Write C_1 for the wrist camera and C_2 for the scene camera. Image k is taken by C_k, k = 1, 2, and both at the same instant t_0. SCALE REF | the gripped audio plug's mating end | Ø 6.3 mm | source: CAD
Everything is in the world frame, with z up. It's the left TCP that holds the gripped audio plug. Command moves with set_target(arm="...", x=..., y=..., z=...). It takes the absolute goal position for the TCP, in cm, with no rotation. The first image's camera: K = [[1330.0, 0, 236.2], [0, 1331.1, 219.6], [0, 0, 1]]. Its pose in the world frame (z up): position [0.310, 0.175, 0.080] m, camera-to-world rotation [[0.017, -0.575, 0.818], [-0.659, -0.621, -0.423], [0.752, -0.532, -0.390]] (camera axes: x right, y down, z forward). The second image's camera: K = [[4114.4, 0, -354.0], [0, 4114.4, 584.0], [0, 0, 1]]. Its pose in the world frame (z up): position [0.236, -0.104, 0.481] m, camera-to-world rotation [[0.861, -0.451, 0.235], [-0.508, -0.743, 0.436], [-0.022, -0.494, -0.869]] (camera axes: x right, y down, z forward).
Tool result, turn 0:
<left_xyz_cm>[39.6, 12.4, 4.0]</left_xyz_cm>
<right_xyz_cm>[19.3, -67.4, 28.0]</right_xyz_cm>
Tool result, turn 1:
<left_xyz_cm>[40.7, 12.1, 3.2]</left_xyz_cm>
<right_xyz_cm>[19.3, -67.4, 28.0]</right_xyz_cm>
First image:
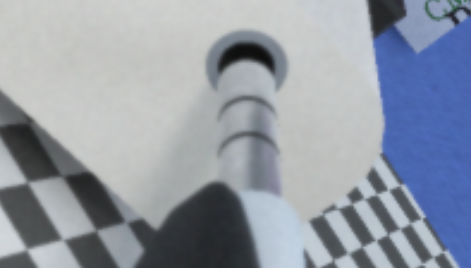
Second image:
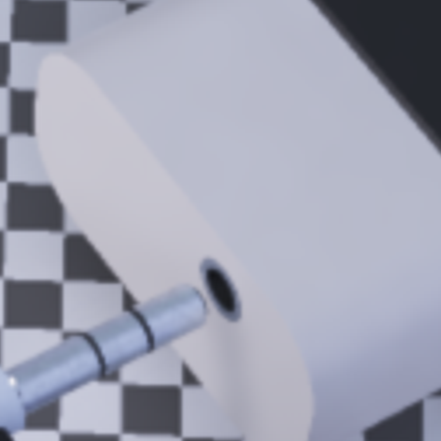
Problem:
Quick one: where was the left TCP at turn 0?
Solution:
[39.6, 12.4, 4.0]
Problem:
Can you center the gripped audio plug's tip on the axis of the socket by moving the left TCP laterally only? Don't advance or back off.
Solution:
set_target(arm="left", x=40.7, y=12.1, z=3.2)
